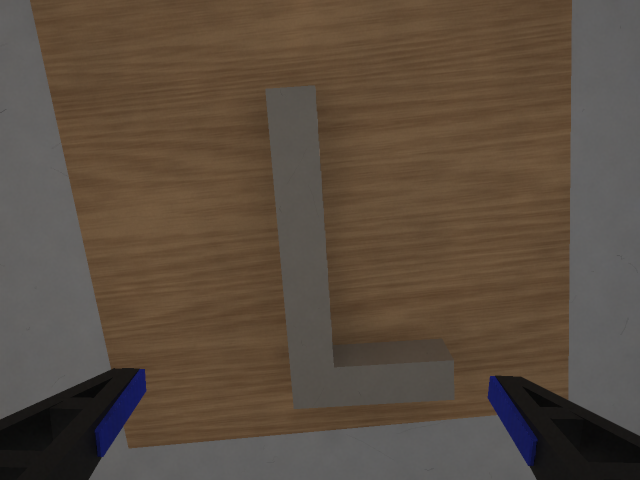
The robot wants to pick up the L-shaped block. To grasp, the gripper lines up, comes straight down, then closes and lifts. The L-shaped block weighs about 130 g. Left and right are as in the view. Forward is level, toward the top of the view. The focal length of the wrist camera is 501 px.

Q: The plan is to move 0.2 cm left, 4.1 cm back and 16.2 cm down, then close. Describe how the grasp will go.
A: It's held firmly, and lifts cleanly.

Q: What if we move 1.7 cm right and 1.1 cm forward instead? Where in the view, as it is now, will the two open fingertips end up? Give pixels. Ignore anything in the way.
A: [235, 323] and [587, 330]

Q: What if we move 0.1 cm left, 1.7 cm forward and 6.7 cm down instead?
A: [213, 218] and [418, 222]

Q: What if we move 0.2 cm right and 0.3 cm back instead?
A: [159, 395] and [499, 401]

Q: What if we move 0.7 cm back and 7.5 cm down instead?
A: [224, 285] and [414, 289]

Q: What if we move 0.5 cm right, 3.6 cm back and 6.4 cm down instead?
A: [236, 382] and [430, 386]
